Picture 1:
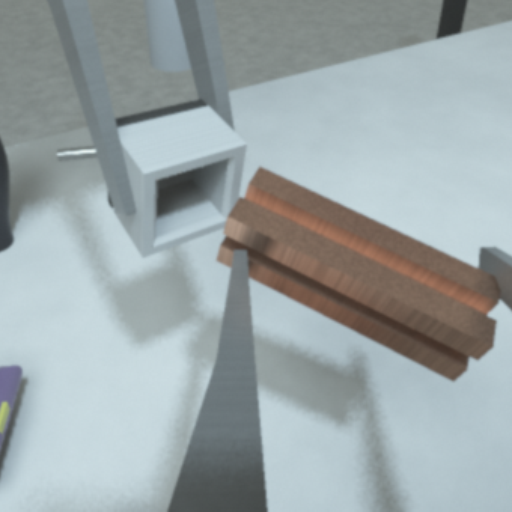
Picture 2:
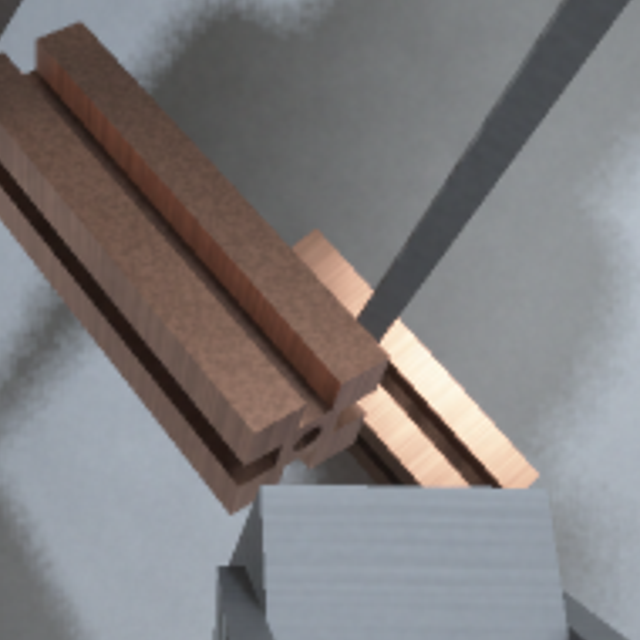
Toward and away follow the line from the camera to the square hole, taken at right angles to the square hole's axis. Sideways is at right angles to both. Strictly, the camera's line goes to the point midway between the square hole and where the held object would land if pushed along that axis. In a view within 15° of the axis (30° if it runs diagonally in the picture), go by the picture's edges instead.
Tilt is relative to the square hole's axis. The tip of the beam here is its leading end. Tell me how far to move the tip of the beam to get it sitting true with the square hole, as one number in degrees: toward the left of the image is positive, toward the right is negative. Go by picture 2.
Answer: 34°
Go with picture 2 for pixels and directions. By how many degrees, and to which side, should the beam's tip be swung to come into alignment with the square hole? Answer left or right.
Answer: 34 degrees, left
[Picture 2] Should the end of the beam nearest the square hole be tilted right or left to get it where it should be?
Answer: left
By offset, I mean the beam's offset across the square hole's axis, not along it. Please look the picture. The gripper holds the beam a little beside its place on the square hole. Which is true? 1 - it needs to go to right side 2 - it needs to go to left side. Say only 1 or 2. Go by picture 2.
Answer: 1
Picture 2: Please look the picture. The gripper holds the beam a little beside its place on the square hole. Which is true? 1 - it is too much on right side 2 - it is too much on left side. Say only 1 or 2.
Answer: 2
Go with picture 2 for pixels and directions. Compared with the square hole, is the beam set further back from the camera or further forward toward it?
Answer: Further forward
